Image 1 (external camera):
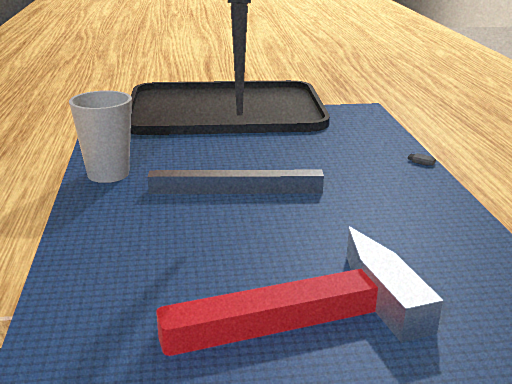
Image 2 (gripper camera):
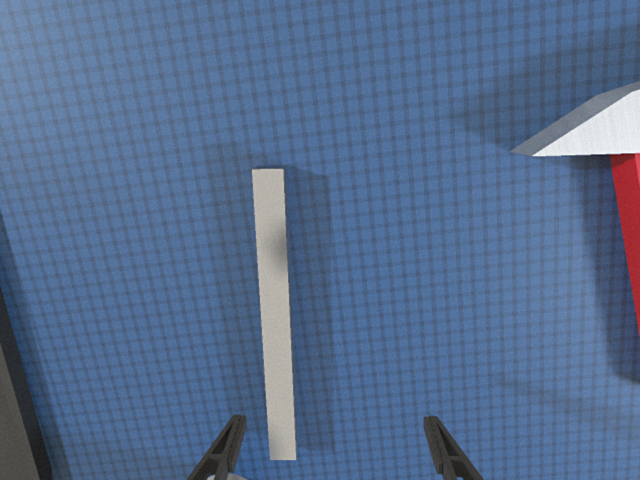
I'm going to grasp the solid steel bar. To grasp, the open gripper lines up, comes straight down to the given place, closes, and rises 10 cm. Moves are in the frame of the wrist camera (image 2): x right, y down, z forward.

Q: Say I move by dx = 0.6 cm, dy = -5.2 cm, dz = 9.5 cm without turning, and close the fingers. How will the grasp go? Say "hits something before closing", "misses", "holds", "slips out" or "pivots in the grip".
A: hits something before closing

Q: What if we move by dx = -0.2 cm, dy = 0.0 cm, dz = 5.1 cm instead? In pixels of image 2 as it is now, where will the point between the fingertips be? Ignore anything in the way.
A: [328, 380]

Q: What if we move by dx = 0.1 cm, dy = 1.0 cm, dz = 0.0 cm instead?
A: [337, 445]

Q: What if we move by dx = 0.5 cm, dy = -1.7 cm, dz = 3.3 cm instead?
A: [343, 357]
